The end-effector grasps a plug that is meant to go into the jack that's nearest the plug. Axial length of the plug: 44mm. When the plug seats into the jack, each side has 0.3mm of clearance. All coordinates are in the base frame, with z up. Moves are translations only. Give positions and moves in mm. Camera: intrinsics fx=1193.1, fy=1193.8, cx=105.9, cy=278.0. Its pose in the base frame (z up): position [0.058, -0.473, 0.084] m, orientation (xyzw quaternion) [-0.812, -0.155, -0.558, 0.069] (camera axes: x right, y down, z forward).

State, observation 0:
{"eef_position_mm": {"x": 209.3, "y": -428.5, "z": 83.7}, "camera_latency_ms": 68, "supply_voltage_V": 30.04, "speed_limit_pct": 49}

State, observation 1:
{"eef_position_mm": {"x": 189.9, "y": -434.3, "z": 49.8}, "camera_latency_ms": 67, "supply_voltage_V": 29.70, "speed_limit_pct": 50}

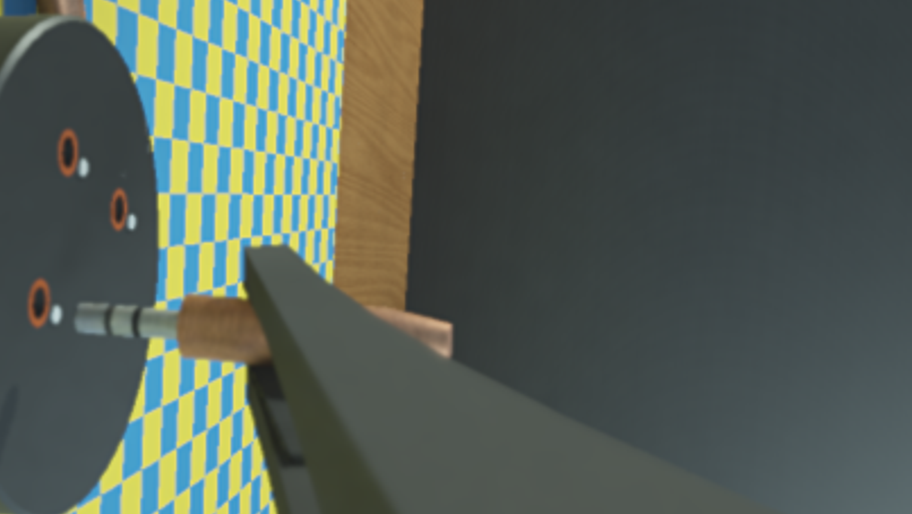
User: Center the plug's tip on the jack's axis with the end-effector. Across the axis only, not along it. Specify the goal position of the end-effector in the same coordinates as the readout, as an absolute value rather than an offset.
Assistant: {"x": 189.3, "y": -433.1, "z": 49.8}
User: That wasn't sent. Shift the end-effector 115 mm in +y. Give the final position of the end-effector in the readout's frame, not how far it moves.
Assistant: {"x": 189.9, "y": -319.3, "z": 49.8}
